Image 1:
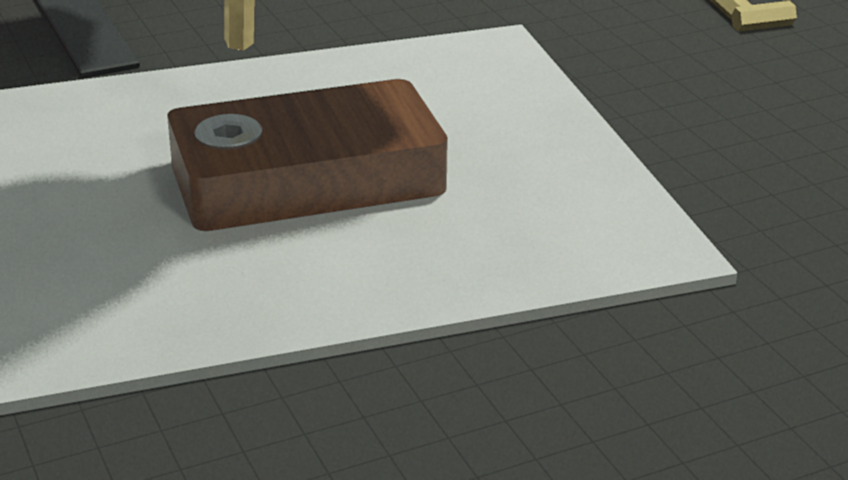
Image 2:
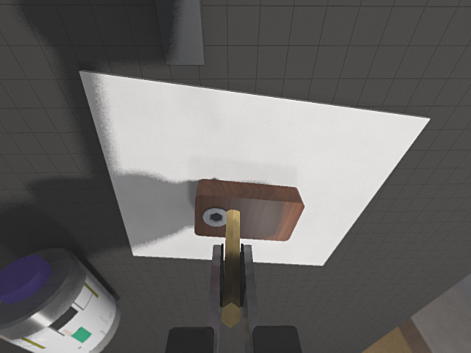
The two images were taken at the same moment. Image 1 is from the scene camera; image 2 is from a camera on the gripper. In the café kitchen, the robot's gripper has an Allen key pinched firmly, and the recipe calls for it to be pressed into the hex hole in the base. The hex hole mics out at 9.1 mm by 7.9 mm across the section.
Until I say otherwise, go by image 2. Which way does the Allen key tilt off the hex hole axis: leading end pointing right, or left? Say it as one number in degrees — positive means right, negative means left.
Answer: 1
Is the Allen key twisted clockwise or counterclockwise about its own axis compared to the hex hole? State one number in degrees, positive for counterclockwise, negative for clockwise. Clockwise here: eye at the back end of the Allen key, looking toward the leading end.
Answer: 6
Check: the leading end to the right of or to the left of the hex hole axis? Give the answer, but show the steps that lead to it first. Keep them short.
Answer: Leading end at (233, 212), hex hole at (216, 218)
Gap along the axis ≈ 15.0 mm
Pushed straight in, it lands at (232, 194)
Its miss has a component of 15.9 px right
Scale that way ≈ 1.54 px/mm
Offset = 15.9 / 1.54 = 10.3 mm
So: right
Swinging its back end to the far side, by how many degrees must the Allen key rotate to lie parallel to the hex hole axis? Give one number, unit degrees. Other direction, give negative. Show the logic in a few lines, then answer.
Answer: If it were straight, the Allen key would be seen about 47° from end-on
It's seen about 64° from end-on
Its back end leans 64 - 47 = 17° to the far side, so its leading end points to the near side
So: -17
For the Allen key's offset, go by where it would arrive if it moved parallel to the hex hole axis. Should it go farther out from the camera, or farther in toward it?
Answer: Farther out from the camera, 22.0 mm.
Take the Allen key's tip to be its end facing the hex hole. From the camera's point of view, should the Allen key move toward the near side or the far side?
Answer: Toward the far side.
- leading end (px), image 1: (238, 42)
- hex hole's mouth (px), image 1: (228, 129)
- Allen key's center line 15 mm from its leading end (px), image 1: (239, 1)
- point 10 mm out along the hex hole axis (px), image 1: (226, 96)
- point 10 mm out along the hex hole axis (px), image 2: (215, 230)
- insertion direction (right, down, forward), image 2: [-0.02, -0.60, 0.80]
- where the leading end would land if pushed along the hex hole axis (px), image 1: (241, 89)
